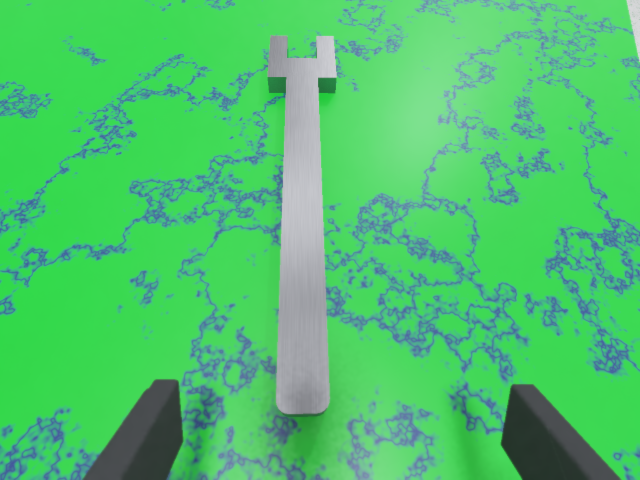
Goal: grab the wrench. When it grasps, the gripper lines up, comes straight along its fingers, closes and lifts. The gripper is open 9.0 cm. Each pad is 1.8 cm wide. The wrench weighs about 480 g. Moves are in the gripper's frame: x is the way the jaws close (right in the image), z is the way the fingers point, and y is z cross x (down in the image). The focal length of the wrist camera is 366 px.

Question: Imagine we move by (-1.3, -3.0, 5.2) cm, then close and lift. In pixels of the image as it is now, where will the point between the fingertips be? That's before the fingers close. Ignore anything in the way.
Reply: (304, 254)

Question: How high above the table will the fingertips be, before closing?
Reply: 2.9 cm

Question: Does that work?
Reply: No

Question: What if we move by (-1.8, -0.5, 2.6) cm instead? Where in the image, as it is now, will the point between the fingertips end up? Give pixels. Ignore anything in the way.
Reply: (285, 347)

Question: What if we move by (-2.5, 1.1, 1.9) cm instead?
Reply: (263, 398)
